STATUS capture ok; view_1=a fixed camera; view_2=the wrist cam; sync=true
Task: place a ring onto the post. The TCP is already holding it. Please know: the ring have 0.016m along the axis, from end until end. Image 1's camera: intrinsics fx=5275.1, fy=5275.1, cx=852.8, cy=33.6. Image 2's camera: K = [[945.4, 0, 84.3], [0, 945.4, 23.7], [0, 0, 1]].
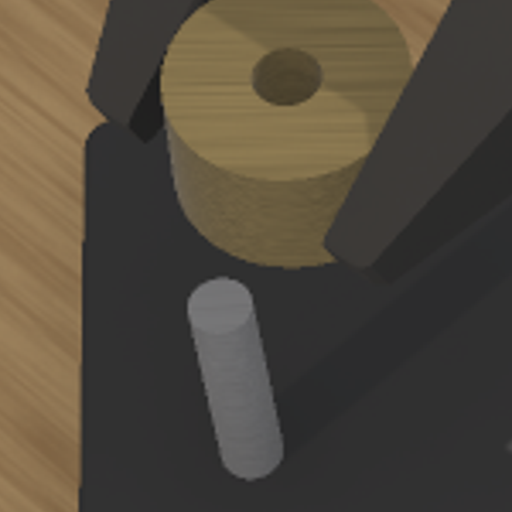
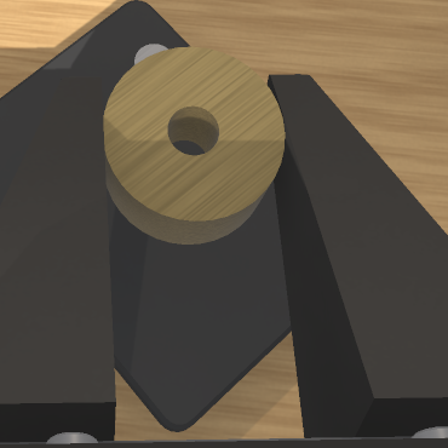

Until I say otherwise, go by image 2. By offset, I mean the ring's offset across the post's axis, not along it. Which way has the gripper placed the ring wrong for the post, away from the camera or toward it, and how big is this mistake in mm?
Toward the camera, 16.1 mm.

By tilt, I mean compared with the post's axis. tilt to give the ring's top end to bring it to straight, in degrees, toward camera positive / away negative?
-2°

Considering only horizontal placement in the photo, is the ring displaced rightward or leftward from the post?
It's displaced rightward.

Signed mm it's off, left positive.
-8.0 mm
